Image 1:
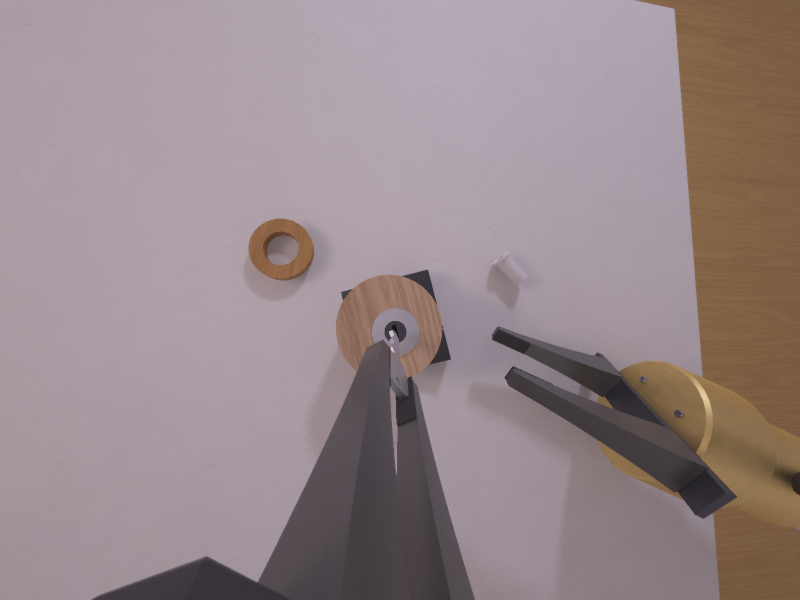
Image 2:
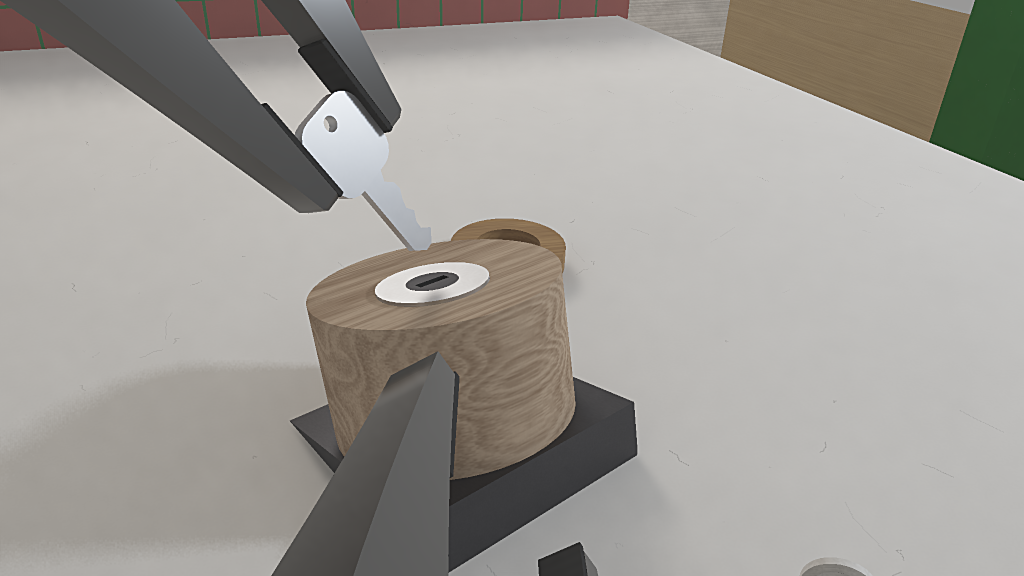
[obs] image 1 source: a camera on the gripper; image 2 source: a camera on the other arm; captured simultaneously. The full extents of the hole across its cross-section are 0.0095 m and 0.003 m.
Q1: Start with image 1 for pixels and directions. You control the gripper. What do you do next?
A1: Swing the gripped part's tail end 6 deg left and 30 deg toward the top of the picture, pivoting on its tip. Roll it 15 deg clockwise, as seen from its tail end. Then slide it straight in.
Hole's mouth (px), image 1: (395, 331)
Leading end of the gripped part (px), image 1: (393, 333)
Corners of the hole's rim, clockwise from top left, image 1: (391, 325), (395, 324), (399, 338), (394, 339)
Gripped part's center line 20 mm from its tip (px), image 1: (394, 353)
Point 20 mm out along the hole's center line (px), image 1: (391, 334)
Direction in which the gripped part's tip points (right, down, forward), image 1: [-0.02, -0.45, 0.89]
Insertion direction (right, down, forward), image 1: [0.10, 0.04, 0.99]
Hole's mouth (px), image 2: (432, 281)
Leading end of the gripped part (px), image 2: (426, 246)
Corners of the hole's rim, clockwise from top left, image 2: (414, 285), (443, 275), (449, 277), (420, 287)
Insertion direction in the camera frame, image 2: [0.12, 0.93, 0.34]
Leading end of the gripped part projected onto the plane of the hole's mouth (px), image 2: (432, 281)
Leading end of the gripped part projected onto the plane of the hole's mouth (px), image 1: (395, 332)

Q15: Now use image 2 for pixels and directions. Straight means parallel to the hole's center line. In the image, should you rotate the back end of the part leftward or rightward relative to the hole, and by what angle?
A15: Rightward, 26°

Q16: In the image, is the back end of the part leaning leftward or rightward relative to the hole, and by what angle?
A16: Leftward, 26°
